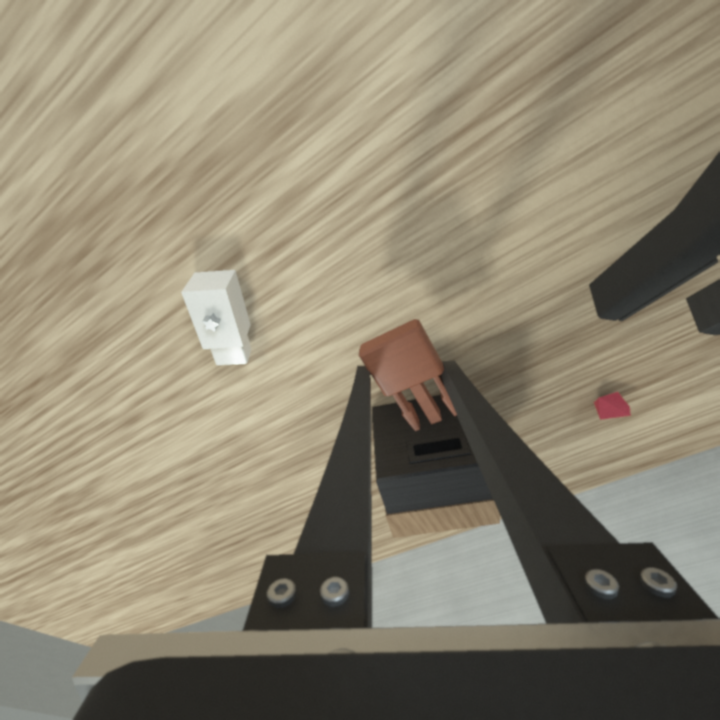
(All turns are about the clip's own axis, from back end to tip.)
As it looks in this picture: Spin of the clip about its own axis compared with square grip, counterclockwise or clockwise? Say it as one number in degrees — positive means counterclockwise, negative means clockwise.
-3
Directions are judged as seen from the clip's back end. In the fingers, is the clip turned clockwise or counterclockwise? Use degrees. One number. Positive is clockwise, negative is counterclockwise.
3
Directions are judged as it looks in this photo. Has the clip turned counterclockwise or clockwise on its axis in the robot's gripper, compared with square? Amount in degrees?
clockwise, 3°
